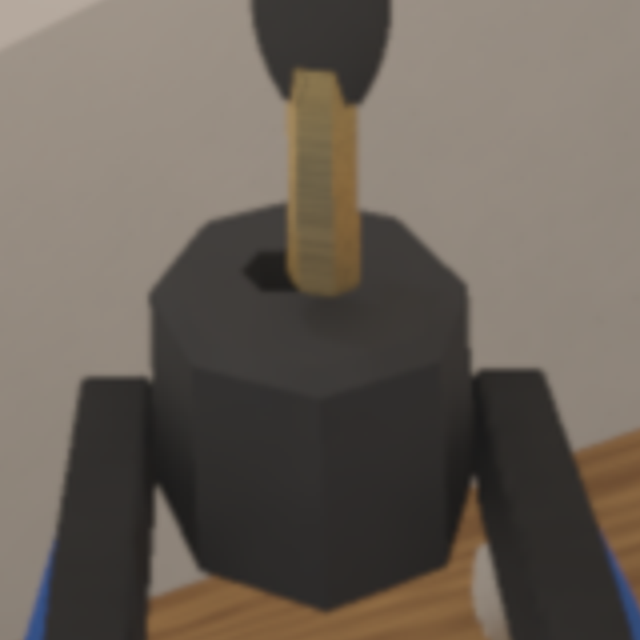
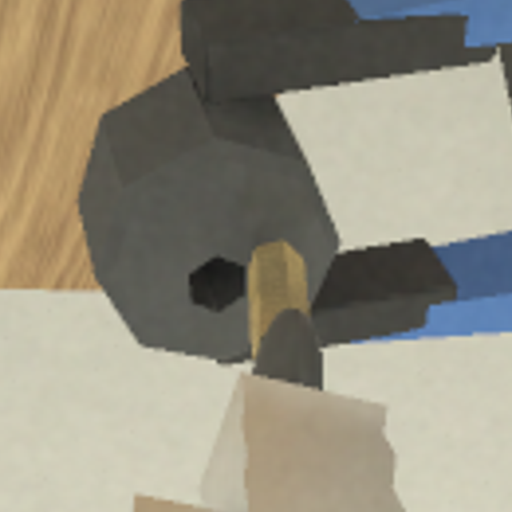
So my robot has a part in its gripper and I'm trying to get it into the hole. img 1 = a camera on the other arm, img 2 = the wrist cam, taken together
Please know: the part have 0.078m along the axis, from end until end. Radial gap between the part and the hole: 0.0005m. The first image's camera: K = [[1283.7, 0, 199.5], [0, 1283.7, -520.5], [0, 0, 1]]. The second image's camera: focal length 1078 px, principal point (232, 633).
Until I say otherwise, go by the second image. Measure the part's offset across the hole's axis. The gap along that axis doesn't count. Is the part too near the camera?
Yes
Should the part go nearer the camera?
No
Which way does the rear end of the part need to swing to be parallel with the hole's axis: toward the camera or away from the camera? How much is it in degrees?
away, 5°
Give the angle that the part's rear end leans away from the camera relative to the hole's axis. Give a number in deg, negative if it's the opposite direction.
-5
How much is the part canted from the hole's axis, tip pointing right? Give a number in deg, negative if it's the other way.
10
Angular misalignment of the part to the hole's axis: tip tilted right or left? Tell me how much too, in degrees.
right, 10°
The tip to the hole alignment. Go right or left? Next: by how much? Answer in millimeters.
left, 7 mm
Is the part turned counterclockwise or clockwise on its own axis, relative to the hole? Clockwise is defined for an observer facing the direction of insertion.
clockwise
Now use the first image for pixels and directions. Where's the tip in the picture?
(323, 283)
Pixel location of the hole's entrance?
(281, 269)
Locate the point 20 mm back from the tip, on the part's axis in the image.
(320, 41)
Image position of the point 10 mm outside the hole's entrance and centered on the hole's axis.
(278, 161)
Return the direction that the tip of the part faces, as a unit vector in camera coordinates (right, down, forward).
[-0.01, 0.97, -0.22]
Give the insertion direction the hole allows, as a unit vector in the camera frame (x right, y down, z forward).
[0.03, 1.00, -0.03]
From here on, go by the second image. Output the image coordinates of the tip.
(275, 262)
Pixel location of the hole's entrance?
(217, 284)
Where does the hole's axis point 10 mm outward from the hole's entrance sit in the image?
(235, 334)
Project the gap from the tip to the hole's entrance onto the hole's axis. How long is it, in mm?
2 mm
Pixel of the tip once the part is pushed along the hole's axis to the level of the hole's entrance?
(270, 250)
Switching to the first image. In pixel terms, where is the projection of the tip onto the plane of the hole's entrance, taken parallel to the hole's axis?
(324, 311)
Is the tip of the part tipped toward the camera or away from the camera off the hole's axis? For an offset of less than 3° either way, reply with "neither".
toward
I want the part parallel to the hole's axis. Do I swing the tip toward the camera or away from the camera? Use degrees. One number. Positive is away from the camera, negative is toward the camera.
11
